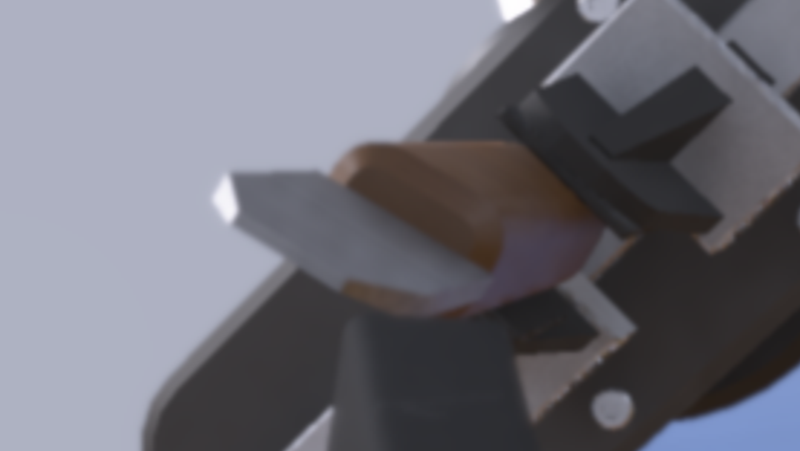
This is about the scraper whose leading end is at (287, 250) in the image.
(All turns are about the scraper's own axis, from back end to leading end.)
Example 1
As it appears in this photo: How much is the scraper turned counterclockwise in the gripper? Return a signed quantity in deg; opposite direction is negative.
14
